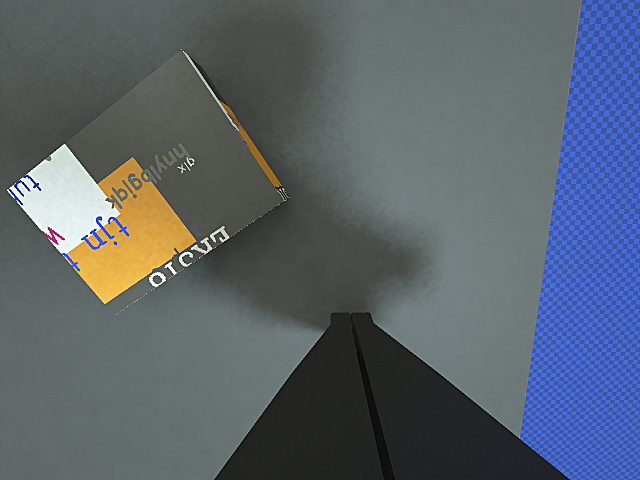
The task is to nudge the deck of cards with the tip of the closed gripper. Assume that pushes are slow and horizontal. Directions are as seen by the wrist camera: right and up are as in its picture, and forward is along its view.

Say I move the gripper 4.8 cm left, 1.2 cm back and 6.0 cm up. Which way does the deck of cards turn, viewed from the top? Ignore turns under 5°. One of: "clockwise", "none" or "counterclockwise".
counterclockwise

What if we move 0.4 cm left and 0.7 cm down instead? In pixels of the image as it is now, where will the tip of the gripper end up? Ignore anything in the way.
[342, 347]

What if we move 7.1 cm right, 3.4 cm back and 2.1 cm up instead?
[581, 299]

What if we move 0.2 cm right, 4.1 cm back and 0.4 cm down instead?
[370, 390]

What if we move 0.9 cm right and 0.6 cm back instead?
[373, 336]

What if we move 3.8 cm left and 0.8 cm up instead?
[264, 314]
